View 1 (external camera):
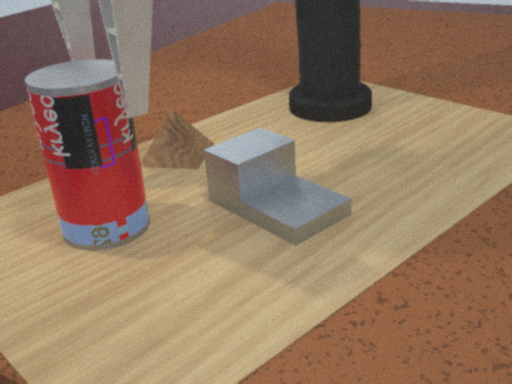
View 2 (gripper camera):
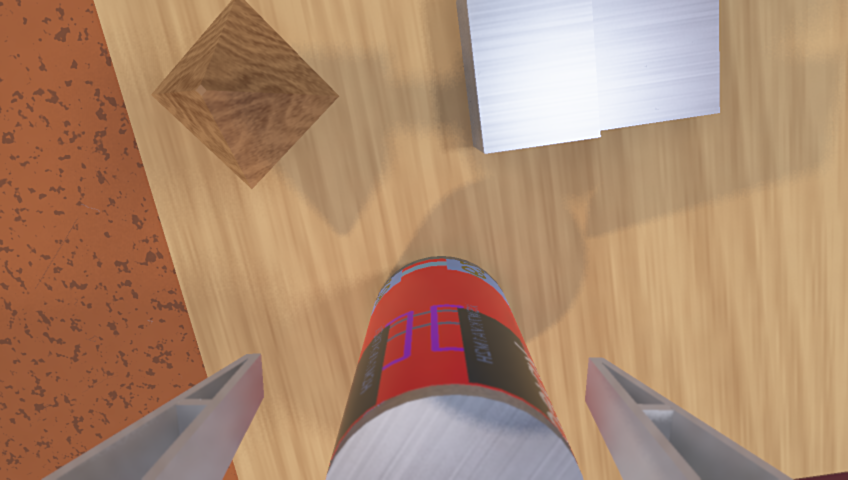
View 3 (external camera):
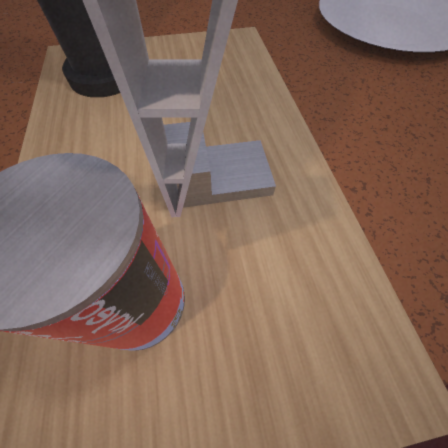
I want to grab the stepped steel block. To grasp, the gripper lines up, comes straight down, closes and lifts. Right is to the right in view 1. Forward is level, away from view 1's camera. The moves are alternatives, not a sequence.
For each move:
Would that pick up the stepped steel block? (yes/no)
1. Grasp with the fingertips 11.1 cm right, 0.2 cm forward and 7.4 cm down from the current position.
yes
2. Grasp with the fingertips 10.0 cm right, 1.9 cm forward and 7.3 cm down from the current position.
yes
